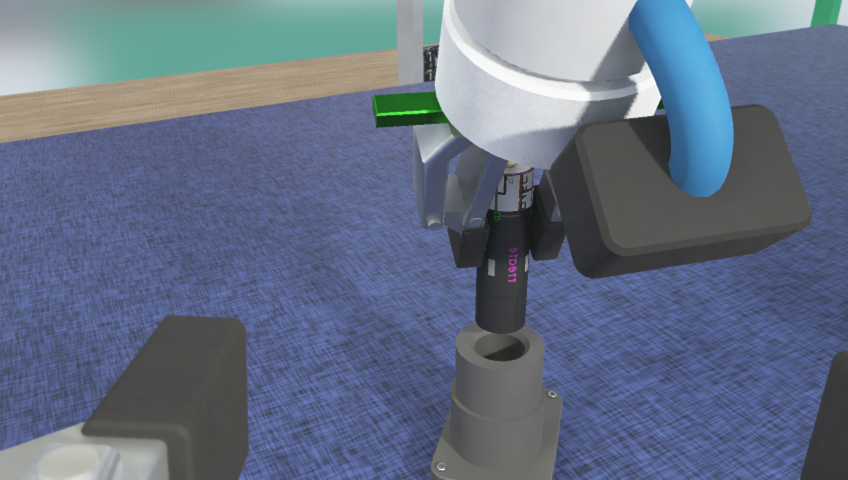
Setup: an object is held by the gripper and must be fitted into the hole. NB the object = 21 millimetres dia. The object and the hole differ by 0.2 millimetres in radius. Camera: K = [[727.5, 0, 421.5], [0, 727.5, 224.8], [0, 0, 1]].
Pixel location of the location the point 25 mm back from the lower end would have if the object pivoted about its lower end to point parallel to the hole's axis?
[502, 268]
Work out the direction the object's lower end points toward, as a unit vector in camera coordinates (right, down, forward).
[0.01, 0.90, 0.43]
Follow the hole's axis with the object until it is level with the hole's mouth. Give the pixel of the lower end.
[499, 342]
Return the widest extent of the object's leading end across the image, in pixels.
50
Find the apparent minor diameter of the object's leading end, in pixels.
27
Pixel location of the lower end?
[500, 320]
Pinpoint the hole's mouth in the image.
[499, 343]
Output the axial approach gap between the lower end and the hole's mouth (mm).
11
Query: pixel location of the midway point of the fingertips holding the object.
[501, 243]
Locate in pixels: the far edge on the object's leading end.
[500, 307]
